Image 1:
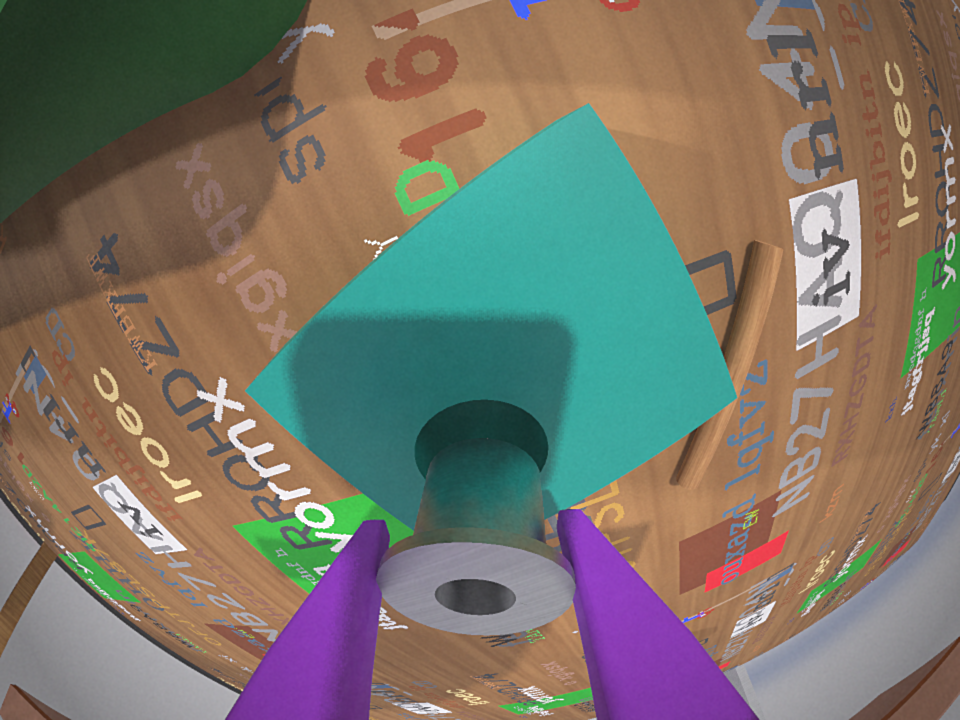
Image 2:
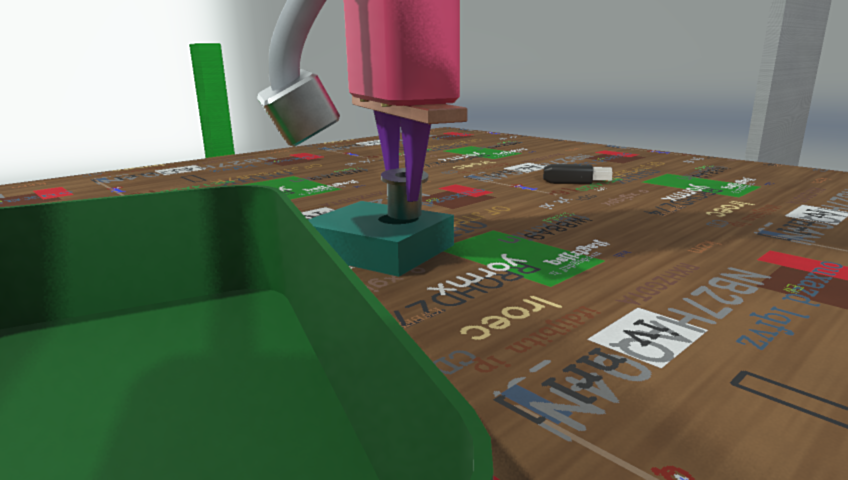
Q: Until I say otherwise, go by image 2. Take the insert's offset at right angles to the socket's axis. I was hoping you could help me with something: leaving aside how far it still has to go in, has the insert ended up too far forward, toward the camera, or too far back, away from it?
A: back

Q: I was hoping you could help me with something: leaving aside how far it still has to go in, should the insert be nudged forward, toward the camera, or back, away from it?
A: forward

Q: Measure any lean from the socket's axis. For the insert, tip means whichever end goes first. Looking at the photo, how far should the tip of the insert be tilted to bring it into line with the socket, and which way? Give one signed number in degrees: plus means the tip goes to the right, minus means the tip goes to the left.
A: 2°

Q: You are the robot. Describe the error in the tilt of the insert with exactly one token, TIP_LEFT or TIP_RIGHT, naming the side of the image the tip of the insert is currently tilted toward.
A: TIP_LEFT

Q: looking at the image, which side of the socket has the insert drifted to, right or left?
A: right

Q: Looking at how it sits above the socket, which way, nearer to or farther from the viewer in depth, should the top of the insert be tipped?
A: Away from the viewer

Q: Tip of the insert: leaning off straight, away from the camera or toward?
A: Away

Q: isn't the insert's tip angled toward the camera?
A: no
